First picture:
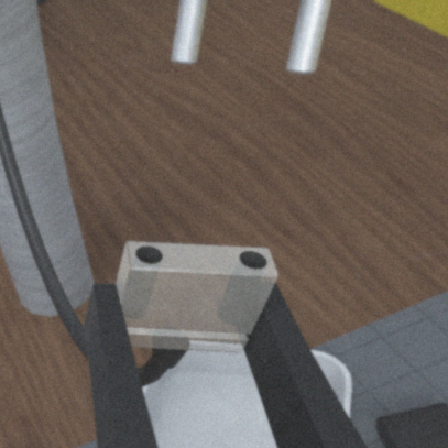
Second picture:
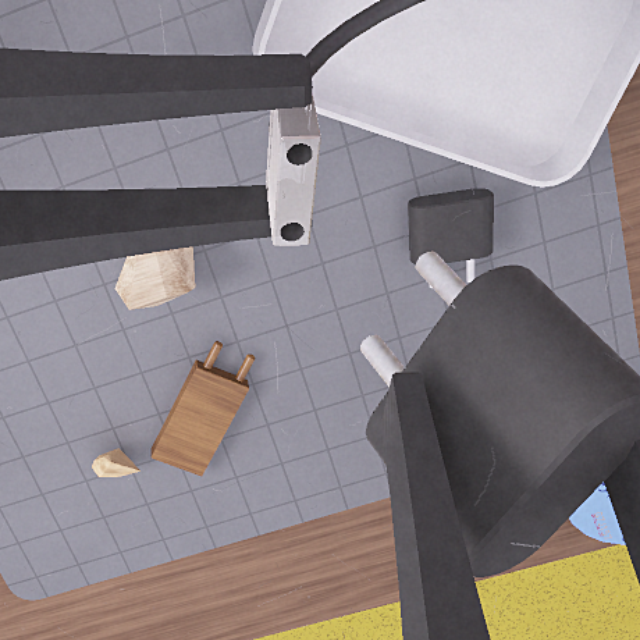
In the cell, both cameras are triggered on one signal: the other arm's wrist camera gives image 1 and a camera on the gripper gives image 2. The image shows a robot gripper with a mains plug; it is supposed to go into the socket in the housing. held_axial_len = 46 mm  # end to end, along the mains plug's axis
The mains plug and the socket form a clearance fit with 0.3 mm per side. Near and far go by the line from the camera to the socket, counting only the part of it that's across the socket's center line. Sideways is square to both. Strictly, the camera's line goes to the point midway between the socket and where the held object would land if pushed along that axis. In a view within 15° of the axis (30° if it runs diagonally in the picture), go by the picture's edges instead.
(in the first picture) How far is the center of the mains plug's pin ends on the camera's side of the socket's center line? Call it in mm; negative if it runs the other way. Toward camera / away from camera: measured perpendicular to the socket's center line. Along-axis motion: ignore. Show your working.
The first picture: tip at (239, 67), socket at (200, 257)
The second picture: tip at (395, 302), socket at (295, 194)
Let g be the gap along the axis, d the offset away from the first picture's camera, and s the offset to the right in the first picture
s ≈ -4.1 mm
In the first picture it looks 32.6 mm out along the axis: 0.76 g + 0.65 d + 0.01 s = 32.6
In the second picture it looks 15.0 mm across the axis (right is positive): 0.85 d - 0.52 s = 15.0
Solving: g = 30.0 mm, d = 15.1 mm
=> -15.1
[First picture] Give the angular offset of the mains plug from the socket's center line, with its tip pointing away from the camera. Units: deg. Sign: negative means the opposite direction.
-22
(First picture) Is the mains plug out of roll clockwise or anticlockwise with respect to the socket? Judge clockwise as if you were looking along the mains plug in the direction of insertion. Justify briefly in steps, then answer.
Across its tip, its midline runs from (171, 62) to (313, 73)
Matched to the socket, that would run from (171, 64) to (309, 70)
So it's rolled about 27° clockwise
=> clockwise
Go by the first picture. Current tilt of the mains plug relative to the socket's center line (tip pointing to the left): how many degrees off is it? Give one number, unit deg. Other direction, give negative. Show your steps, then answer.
Tip at (239, 67)
10 mm back along its center line: (251, 5)
If it were straight, that would be at (258, 11)
The difference has a component of 8.6 px to the left
At about 6.43 px/mm, that's 8.6 / 6.43 = 1.3 mm
Its tail end leans asin(1.3 / 10) = 7° that way, so its tip points to the right
=> -7
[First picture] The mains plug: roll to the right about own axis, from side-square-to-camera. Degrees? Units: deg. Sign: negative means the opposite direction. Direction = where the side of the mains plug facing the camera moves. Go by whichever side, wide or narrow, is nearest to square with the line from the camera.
-9
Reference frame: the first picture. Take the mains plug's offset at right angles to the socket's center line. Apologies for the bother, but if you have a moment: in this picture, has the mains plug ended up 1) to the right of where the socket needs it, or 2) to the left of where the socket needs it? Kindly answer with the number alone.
2
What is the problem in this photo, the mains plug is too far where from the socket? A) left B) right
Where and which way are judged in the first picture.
A
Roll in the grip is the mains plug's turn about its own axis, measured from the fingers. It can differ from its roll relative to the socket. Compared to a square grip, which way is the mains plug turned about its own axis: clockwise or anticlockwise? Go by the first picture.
clockwise
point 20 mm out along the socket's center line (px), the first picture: (232, 170)
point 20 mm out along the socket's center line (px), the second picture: (304, 260)
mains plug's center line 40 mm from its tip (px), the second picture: (536, 466)
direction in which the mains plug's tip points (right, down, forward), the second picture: [-0.40, -0.68, 0.62]
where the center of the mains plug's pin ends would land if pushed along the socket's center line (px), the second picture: (372, 199)
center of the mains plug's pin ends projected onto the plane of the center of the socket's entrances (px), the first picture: (195, 204)
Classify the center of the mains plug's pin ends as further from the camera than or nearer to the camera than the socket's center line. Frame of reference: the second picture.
further
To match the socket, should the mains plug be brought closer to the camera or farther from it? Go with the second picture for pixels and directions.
Closer
